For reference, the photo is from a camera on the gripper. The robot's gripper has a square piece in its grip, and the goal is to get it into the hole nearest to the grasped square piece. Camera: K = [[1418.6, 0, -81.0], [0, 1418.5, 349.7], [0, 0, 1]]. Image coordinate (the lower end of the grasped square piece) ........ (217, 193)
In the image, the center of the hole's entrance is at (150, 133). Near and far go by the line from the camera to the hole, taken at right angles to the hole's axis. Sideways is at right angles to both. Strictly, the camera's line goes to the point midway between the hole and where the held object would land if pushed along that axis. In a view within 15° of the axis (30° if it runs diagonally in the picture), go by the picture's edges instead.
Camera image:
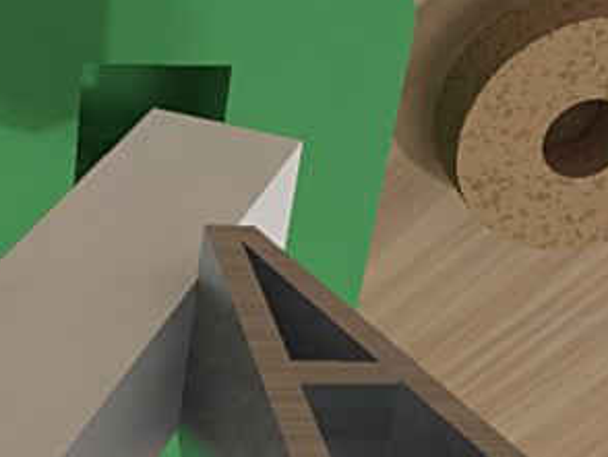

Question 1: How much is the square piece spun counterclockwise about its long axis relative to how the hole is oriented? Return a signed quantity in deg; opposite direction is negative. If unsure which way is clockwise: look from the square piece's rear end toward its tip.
0.0

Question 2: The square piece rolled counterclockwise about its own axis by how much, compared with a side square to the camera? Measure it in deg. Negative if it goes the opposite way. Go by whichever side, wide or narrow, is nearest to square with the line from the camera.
28.0

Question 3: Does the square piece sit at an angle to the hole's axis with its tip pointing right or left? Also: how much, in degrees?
right, 27.1°

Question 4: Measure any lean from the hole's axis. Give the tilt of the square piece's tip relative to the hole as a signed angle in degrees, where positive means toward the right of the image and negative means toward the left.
+27.1°
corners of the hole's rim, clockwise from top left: (82, 64), (232, 65), (214, 199), (72, 198)
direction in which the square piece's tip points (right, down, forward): [0.49, -0.49, 0.72]
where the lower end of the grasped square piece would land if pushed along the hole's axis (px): (189, 123)
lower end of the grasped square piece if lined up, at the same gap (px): (173, 204)
